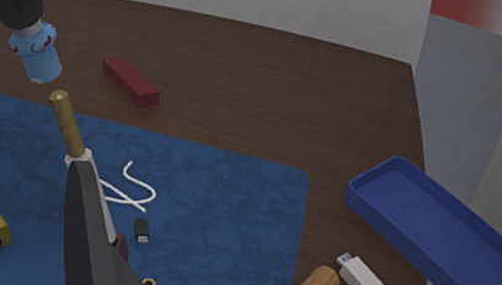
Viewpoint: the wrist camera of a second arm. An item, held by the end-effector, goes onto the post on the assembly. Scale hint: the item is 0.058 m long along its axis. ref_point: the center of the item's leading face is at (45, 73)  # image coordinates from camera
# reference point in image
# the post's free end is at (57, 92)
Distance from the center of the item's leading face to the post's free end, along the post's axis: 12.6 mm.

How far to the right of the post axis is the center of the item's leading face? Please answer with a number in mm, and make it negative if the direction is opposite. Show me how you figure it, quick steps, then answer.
Leading end at (45, 73), post at (57, 92)
Gap along the axis ≈ 12.6 mm
Pushed straight on, it lands at (52, 93)
Its miss has a component of 4.6 px left
Scale that way ≈ 1.77 px/mm
Offset = 4.6 / 1.77 = 2.6 mm
So: -2.6
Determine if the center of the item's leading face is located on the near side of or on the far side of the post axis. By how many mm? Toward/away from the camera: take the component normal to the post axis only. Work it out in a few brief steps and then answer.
Leading end at (45, 73), post at (57, 92)
Gap along the axis ≈ 12.6 mm
Pushed straight on, it lands at (52, 93)
Its miss has a component of 0.3 px to the far side
Scale that way ≈ 0.68 px/mm
Offset = 0.3 / 0.68 = 0.4 mm
So: 0.4 mm to the far side
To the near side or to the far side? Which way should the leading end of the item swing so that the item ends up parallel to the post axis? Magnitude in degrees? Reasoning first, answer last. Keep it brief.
If it were straight, the item would be seen about 70° from end-on
It's seen about 60° from end-on
Its rear end leans 70 - 60 = 10° to the near side, so its leading end points to the far side
So: 10 deg to the near side
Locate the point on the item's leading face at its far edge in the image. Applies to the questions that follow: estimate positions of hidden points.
(43, 66)
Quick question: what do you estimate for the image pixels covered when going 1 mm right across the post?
1.8
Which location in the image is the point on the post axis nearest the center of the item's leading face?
(50, 72)
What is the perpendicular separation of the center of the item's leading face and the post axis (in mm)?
2.6
